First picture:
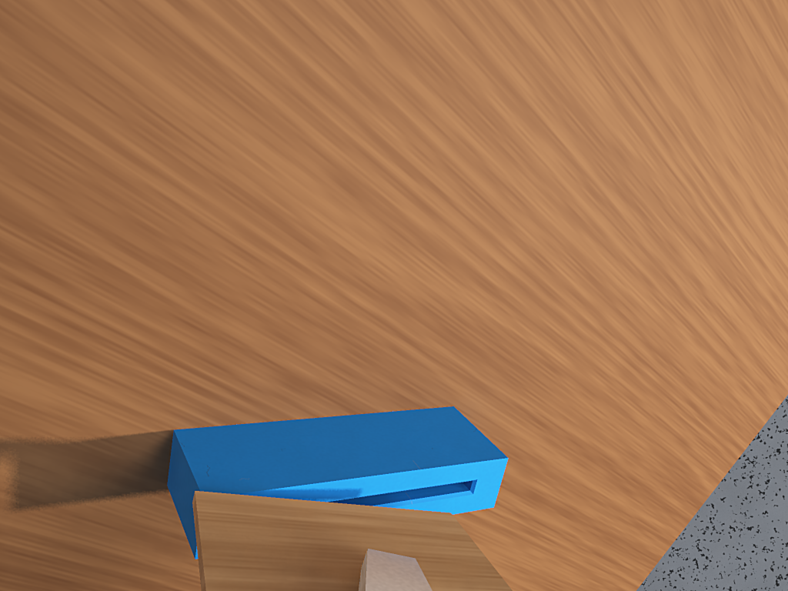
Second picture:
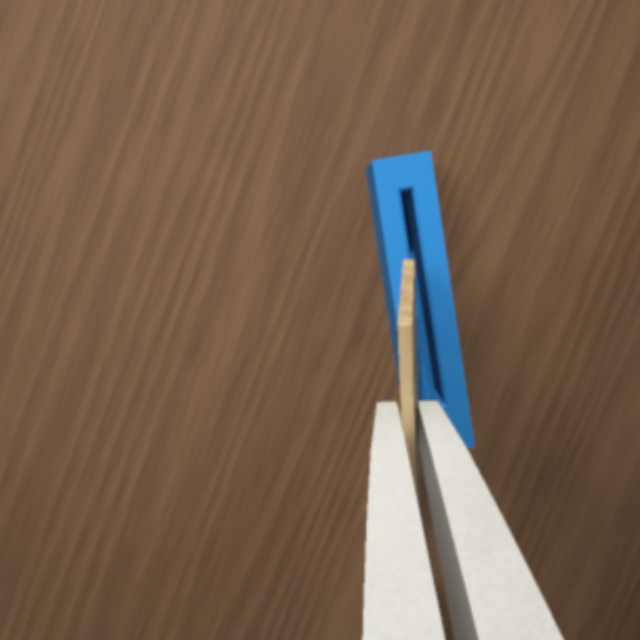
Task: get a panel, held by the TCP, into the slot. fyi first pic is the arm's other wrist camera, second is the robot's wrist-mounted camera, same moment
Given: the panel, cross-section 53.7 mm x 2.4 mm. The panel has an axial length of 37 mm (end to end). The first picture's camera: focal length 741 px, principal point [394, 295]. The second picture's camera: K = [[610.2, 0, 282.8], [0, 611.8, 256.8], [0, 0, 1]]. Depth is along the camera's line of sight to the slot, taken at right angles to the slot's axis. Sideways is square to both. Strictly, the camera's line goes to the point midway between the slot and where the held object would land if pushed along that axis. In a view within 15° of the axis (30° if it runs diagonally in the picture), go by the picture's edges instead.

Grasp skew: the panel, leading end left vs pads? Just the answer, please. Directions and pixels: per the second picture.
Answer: no

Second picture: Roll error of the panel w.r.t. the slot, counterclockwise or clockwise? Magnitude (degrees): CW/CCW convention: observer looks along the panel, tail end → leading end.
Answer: clockwise, 6°

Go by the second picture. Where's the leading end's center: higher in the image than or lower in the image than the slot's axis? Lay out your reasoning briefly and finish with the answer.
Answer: Leading end at [411, 366], slot at [422, 298]
Gap along the axis ≈ 6.5 mm
Pushed straight in, it lands at [408, 360]
Its miss has a component of 62.3 px down in the image
Scale that way ≈ 3.99 px/mm
Offset = 62.3 / 3.99 = 15.6 mm
Answer: lower

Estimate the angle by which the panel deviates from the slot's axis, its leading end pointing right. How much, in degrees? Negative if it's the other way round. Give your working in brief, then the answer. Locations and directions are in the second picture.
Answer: Leading end at [411, 366]
30 mm back along its center line: [409, 438]
If it were straight, that would be at [434, 404]
The difference has a component of 23.1 px left
At about 5.27 px/mm, that's 23.1 / 5.27 = 4.4 mm
Its tail end leans asin(4.4 / 30) = 8° that way, so its leading end points right
Answer: 8

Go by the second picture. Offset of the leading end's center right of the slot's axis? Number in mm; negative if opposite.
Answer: -3.4

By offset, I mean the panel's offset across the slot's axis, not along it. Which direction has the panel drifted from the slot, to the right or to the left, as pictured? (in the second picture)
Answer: It has drifted to the left.

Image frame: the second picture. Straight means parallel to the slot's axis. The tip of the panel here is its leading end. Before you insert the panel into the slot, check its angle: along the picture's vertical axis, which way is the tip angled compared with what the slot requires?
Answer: Up

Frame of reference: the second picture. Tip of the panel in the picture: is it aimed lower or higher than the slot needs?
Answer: higher
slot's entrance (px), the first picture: [374, 502]
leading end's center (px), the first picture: [329, 507]
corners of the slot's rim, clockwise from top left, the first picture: [257, 514], [474, 482], [471, 492], [255, 526]
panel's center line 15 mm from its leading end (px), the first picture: [347, 545]
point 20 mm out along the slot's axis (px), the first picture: [418, 563]
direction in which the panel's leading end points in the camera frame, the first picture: [-0.30, -0.20, 0.93]
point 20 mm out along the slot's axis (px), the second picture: [437, 310]
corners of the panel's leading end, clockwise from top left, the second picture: [403, 259], [414, 259], [419, 463], [409, 463]
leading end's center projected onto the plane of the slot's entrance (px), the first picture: [316, 488]

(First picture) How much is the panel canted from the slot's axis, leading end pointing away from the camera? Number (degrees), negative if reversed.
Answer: 16

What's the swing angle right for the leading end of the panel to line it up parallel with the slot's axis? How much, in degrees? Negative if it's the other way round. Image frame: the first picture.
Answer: -3
